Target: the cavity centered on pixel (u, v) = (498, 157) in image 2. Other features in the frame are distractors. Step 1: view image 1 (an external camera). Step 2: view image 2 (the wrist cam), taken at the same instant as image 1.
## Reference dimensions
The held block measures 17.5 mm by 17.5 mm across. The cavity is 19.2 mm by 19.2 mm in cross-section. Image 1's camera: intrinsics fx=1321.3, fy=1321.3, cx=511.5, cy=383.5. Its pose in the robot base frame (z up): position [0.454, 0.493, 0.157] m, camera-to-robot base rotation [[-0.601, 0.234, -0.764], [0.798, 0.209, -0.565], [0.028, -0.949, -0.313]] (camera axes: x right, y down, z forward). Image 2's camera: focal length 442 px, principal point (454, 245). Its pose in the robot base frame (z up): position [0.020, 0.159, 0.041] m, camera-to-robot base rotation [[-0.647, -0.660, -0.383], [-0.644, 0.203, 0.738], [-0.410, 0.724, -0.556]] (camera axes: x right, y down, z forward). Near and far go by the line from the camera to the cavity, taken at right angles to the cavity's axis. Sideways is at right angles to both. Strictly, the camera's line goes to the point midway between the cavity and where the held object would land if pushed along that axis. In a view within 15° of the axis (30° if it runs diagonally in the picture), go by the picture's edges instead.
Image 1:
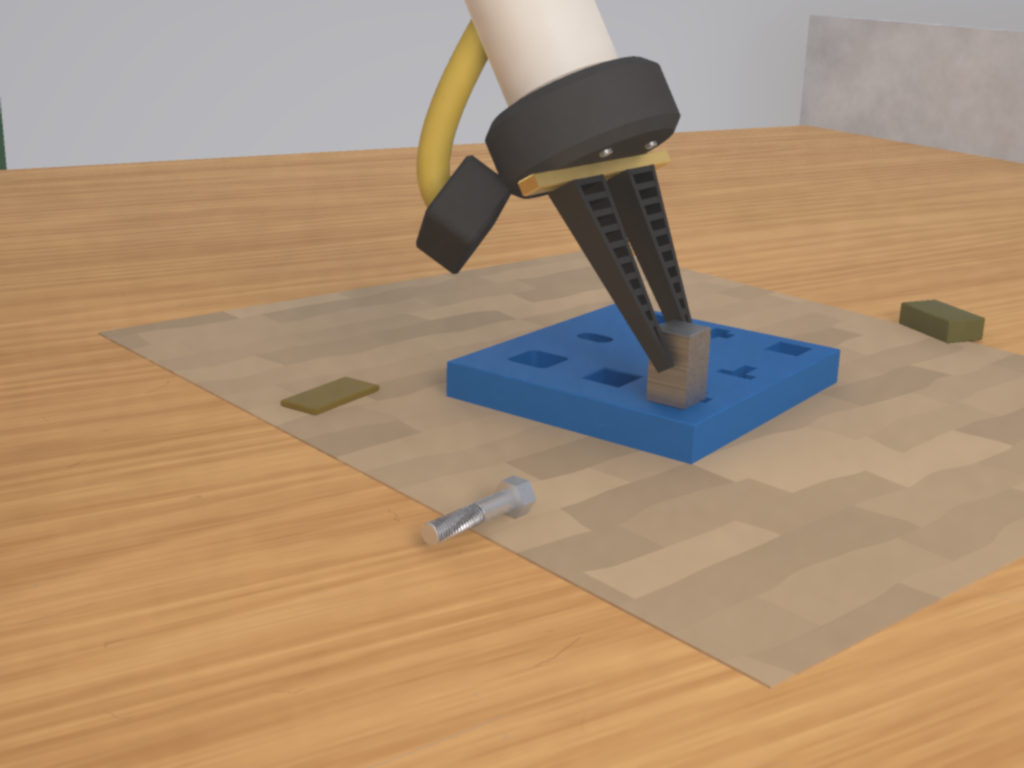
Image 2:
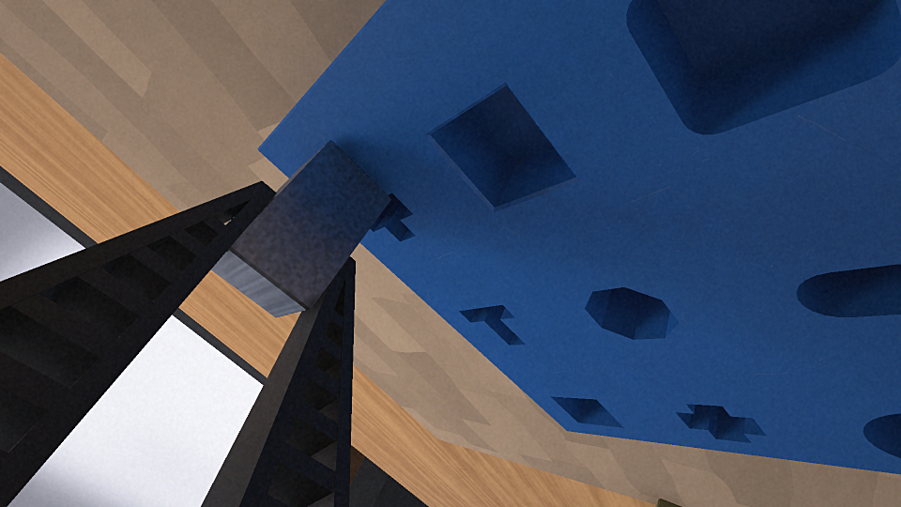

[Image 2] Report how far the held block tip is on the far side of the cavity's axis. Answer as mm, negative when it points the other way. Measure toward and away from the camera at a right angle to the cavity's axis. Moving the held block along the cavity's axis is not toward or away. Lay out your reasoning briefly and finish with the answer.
Image 2: tip at (344, 182), cavity at (498, 157)
Image 1: tip at (675, 400), cavity at (611, 376)
Let g be the gap along the axis, d the offset away from image 2's camera, and s the offset to the right in image 2
s ≈ -21.1 mm
In image 2 it looks 21.9 mm out along the axis: 0.69 g + 0.71 d + 0.14 s = 21.9
In image 1 it looks -8.1 mm out along the axis: 0.95 g - 0.09 d + 0.29 s = -8.1
Solving: g = 1.1 mm, d = 33.9 mm
So: 33.9

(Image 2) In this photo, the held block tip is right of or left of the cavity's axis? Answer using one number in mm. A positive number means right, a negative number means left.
-21.1

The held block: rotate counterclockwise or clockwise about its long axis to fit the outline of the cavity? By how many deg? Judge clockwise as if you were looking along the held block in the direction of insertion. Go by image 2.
Clockwise, 1 degree

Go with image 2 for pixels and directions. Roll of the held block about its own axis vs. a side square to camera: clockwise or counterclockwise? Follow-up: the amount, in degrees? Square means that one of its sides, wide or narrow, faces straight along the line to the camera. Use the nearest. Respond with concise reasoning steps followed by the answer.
Across its tip, its midline runs from (316, 155) to (370, 207)
Square to the camera, that would run from (314, 157) to (373, 205)
So it's rolled about 8° clockwise
So: Clockwise, 8 degrees

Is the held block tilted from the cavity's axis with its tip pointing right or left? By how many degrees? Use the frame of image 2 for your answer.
0 degrees
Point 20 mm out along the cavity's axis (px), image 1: (613, 332)
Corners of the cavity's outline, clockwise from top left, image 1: (580, 377), (604, 367), (642, 376), (618, 386)
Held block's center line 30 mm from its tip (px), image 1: (680, 329)
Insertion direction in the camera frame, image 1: [-0.03, 0.95, 0.31]
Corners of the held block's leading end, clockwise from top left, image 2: (302, 168), (332, 141), (389, 197), (354, 216)
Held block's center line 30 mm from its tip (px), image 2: (257, 284)
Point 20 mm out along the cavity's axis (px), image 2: (450, 239)
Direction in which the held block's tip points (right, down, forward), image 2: [0.41, -0.72, 0.56]
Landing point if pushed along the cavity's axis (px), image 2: (347, 179)
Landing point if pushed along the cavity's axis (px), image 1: (675, 403)
